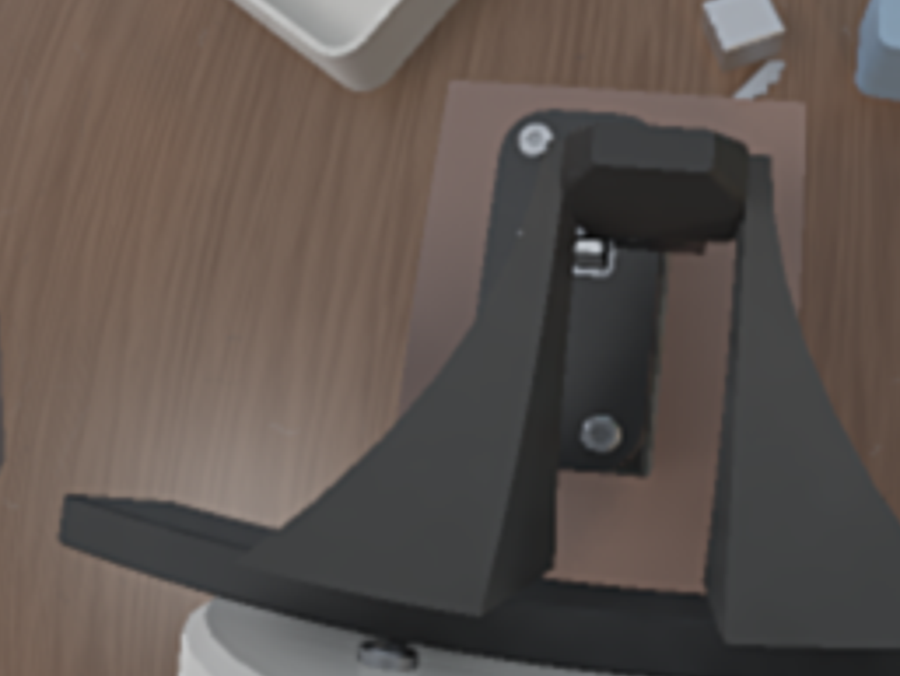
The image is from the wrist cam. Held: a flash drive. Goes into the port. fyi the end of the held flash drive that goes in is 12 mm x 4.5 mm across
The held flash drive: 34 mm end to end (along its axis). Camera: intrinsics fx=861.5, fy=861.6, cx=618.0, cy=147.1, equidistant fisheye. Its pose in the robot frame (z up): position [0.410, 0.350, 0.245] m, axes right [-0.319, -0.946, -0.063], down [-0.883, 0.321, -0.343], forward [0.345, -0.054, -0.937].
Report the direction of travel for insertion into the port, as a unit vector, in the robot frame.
[0.00, 0.00, -1.00]

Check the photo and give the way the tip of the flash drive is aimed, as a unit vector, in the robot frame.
[0.00, 0.00, -1.00]

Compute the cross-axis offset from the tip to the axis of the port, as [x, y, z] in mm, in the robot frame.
[4.8, 12.7, 0.0]

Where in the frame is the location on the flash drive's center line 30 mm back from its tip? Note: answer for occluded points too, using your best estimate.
[654, 159]

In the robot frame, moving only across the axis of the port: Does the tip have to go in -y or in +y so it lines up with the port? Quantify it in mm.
+y, 12.7 mm

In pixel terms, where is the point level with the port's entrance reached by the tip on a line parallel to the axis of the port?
[661, 251]

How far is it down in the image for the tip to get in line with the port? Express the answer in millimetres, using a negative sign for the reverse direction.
-0.5

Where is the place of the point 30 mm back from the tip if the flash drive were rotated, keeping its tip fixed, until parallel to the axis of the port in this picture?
[655, 159]

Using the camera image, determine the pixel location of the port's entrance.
[565, 249]

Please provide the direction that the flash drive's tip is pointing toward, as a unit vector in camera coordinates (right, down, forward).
[0.07, 0.34, 0.94]

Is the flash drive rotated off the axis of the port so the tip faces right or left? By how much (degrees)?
0 degrees

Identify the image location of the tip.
[660, 235]
